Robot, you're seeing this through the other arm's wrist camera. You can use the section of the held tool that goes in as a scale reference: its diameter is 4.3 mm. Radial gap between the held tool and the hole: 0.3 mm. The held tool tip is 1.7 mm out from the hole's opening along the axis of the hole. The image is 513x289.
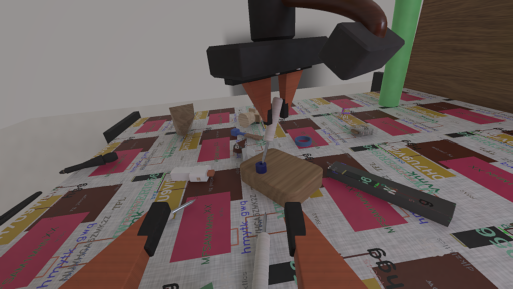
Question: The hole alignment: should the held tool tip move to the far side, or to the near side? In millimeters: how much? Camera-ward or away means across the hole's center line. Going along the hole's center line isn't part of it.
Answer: Hard to tell from this view: probably between 4 mm to the near side and 7 mm to the far side. I'd look again from closer, or from another side.
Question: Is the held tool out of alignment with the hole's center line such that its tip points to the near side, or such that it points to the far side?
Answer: Near side
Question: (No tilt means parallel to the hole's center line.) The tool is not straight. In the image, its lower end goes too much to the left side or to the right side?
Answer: left
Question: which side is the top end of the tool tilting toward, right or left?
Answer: right
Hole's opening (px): (260, 163)
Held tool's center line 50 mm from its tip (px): (271, 126)
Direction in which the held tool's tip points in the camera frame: [-0.21, 0.95, 0.23]
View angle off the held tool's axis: 72°
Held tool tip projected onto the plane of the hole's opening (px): (262, 164)
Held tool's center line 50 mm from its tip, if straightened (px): (259, 128)
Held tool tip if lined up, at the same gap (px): (260, 162)
